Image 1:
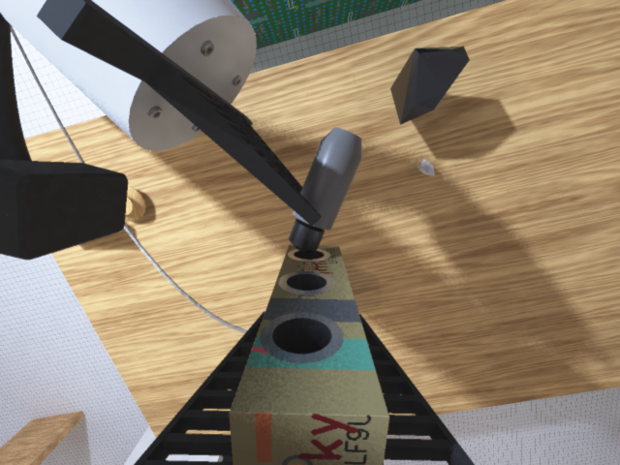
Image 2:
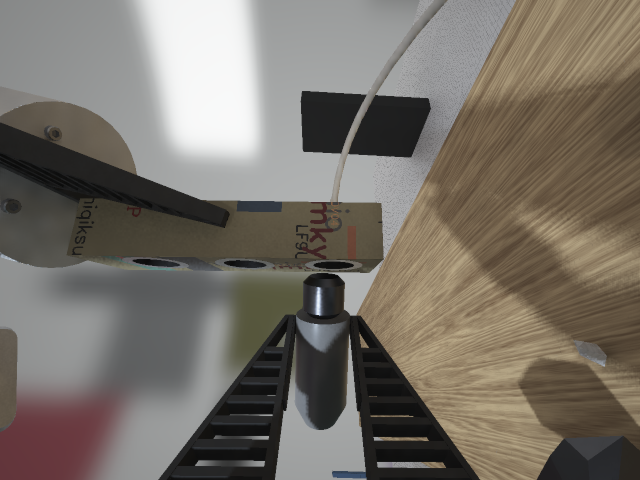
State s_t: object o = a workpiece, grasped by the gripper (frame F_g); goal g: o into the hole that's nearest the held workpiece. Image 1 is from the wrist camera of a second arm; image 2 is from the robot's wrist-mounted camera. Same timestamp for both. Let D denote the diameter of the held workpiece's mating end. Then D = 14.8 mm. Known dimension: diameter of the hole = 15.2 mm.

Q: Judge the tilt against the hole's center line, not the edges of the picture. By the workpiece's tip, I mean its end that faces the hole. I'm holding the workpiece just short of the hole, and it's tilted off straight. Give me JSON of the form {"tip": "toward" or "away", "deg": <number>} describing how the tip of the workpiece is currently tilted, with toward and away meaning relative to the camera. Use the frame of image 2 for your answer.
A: {"tip": "toward", "deg": 21}
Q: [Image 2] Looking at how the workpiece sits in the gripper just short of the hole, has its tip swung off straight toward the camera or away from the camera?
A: Its tip has swung 21° toward the camera.
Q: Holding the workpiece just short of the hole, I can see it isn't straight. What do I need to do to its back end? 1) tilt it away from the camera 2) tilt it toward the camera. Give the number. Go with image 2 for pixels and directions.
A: 2
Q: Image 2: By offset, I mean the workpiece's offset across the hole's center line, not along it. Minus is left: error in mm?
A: -3.3 mm
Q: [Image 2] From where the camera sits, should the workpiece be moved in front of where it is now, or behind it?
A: behind
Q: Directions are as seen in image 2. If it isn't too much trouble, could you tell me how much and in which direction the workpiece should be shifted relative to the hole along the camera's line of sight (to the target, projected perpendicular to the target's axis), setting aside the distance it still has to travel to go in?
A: 3.7 mm away from the camera
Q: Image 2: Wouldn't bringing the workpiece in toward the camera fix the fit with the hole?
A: No
